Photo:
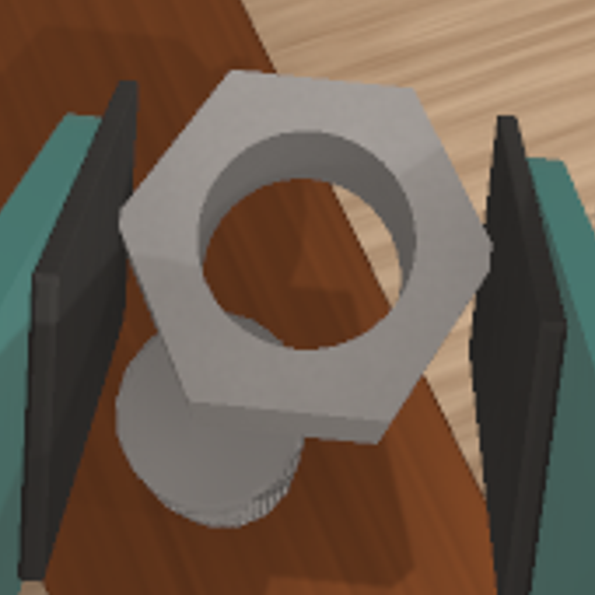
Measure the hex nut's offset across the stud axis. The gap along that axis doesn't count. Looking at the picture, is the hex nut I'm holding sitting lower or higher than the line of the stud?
higher
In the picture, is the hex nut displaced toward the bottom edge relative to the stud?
No
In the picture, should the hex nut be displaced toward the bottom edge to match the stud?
Yes
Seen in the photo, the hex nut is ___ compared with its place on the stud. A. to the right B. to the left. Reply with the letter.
A
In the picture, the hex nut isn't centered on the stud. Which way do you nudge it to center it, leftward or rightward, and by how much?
Leftward, 7.2 mm
